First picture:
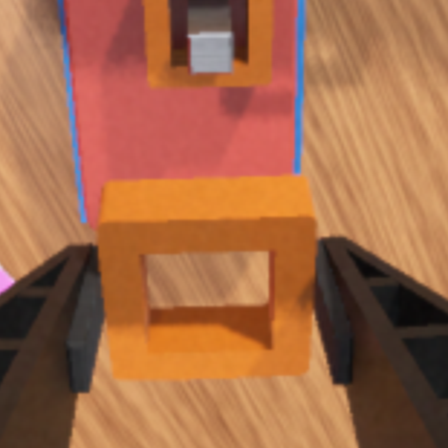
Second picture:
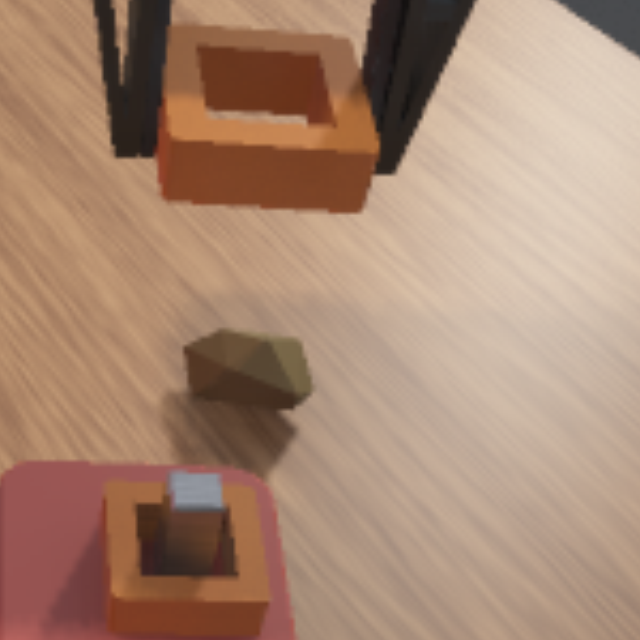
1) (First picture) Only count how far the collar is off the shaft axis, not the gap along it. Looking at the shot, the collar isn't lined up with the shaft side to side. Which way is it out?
Left
